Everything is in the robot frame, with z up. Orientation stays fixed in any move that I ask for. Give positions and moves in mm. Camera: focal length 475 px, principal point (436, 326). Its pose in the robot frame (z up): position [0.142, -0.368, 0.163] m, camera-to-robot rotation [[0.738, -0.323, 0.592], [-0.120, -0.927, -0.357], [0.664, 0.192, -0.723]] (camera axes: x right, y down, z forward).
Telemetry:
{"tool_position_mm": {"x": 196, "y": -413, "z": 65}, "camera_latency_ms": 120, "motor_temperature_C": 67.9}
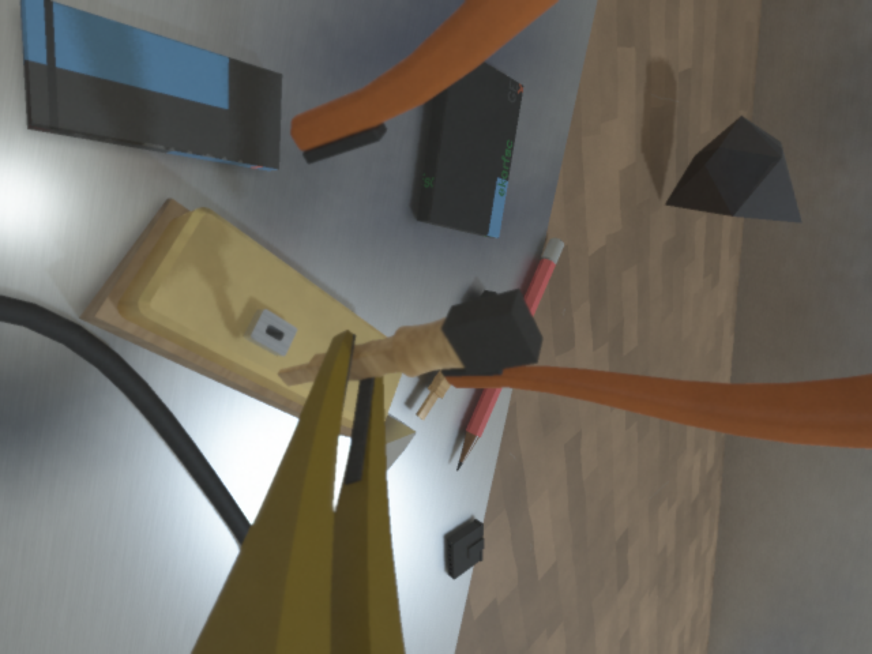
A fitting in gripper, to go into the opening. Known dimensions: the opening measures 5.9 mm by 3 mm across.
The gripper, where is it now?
{"x": 196, "y": -413, "z": 65}
